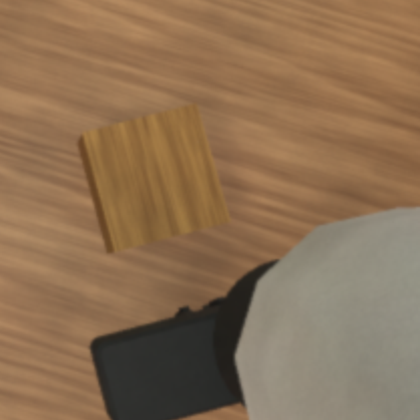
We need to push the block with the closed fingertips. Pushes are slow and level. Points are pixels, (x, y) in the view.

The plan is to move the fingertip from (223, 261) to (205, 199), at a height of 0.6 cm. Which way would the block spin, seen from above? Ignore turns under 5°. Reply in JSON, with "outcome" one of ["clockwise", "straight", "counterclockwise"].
{"outcome": "counterclockwise"}

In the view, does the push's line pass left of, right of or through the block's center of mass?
Right of it

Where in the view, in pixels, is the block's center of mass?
(150, 180)

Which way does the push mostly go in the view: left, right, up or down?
up
